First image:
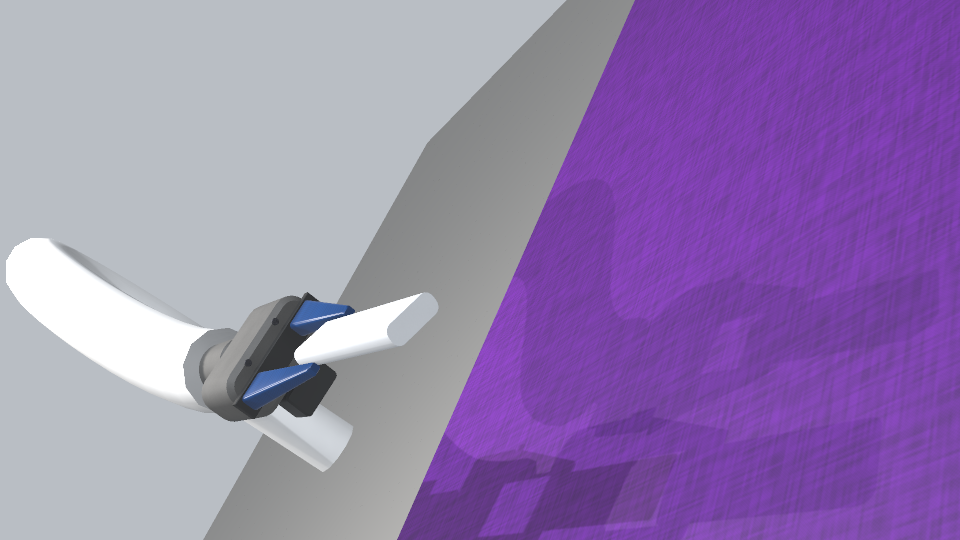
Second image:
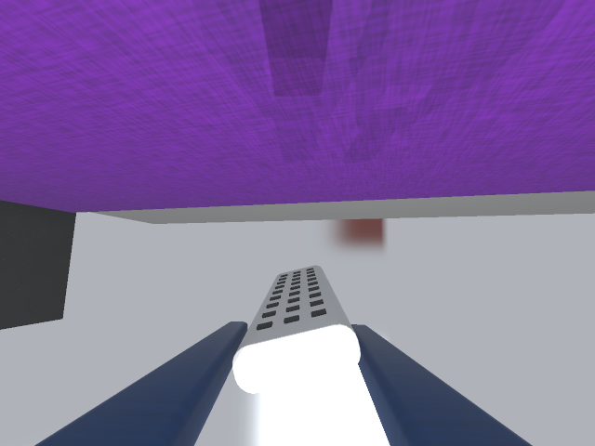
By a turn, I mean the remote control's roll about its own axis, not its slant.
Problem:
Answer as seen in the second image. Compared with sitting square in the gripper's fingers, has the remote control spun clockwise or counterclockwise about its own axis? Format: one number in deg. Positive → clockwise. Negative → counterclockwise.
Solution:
-15
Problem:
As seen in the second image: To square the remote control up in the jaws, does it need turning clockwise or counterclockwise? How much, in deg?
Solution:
Clockwise, 15 degrees
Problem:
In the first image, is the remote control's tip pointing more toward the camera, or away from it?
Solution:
Toward
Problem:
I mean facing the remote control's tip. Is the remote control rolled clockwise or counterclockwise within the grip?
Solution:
Clockwise
